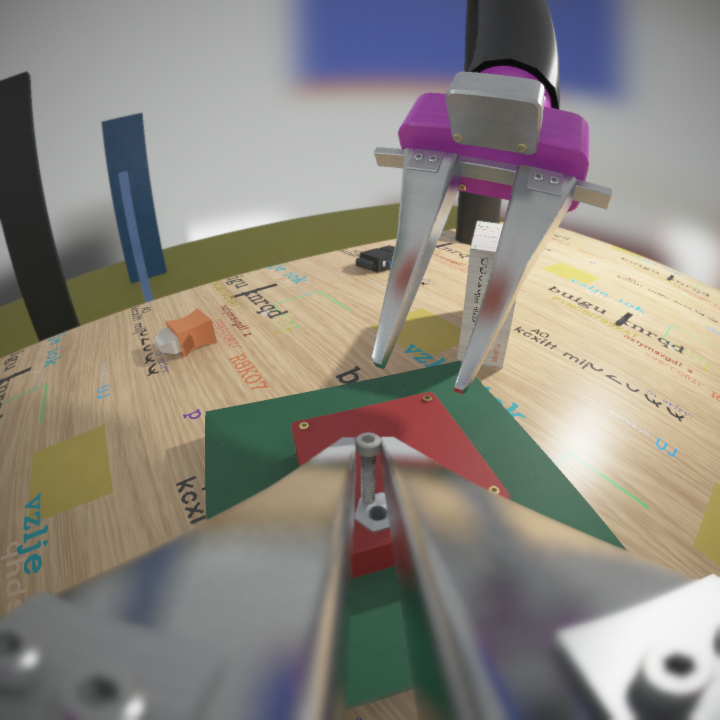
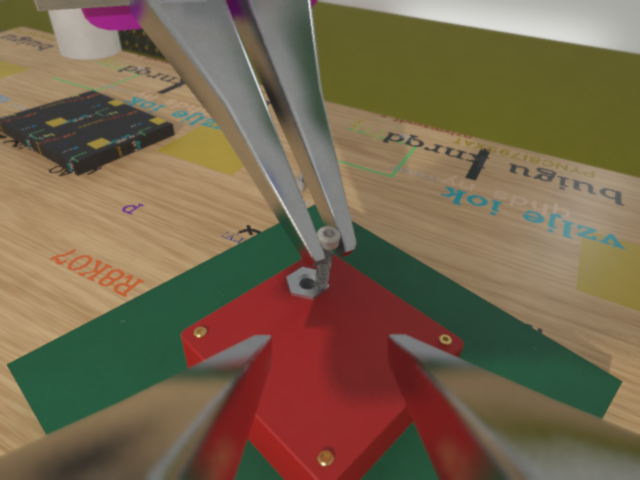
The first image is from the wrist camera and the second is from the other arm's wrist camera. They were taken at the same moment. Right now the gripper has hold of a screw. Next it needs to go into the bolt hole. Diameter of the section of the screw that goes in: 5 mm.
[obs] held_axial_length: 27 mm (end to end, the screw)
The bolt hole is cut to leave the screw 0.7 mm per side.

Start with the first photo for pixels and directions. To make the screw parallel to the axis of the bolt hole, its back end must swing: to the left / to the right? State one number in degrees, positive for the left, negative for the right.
0

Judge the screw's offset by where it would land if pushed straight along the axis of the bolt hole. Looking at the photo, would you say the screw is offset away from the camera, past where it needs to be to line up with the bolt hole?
Yes

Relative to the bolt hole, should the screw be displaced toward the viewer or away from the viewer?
Toward the viewer

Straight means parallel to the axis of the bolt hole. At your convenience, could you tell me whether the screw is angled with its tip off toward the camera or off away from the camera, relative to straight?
Toward

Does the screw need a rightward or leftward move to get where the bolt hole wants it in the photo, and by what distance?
Rightward, 3.5 mm

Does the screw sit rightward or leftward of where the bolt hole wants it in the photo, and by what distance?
Leftward, 3.5 mm

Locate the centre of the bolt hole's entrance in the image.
(377,511)

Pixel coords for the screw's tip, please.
(367,500)

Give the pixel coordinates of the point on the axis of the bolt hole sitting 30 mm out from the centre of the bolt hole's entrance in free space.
(379,453)

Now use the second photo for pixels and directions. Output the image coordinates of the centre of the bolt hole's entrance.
(307,281)

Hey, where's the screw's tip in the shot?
(320,284)

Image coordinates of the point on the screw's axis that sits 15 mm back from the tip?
(325,258)

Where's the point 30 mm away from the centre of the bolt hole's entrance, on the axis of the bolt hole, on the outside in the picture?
(310,217)

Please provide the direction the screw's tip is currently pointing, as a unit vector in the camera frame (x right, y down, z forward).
[-0.10, 0.70, 0.71]

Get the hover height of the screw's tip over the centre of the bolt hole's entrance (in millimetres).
0.8

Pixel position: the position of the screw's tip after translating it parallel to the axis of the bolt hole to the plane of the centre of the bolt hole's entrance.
(320,286)

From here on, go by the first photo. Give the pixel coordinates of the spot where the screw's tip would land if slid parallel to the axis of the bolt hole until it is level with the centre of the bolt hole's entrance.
(367,501)

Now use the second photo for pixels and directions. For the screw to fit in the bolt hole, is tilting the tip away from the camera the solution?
No
